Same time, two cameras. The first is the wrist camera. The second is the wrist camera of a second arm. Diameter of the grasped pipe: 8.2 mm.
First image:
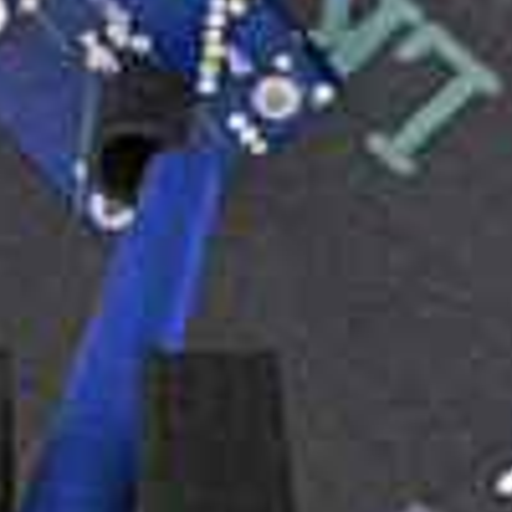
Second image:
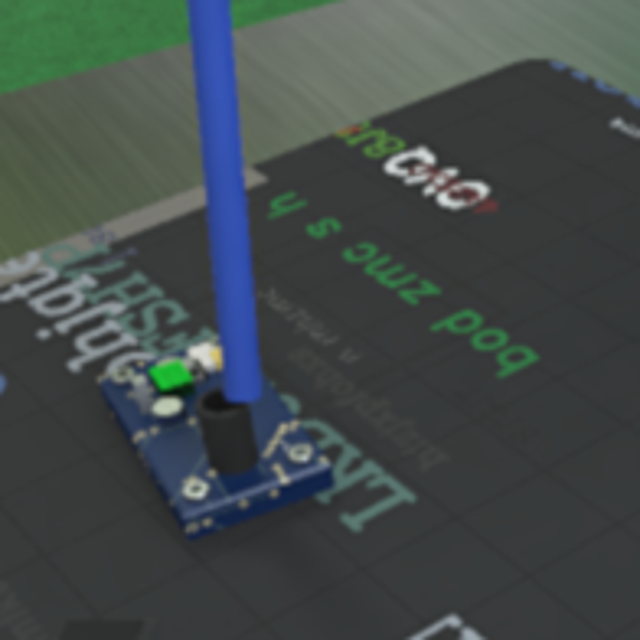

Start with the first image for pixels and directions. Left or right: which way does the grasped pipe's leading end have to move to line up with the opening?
Left
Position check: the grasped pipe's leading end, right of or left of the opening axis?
Right
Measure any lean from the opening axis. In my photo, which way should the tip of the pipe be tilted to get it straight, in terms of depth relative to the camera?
Toward the camera
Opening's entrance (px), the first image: [134, 166]
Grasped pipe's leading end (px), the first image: [181, 180]
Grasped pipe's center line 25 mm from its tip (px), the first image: [164, 236]
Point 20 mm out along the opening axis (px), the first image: [115, 249]
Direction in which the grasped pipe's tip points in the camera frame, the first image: [0.11, -0.31, 0.94]
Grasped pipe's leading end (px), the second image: [243, 395]
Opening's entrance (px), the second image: [221, 400]
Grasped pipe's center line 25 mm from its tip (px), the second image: [233, 286]
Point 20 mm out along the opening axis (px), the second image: [204, 325]
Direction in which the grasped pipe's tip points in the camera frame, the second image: [-0.01, 0.85, 0.52]
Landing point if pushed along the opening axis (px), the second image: [245, 403]
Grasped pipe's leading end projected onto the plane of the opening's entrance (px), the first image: [183, 171]
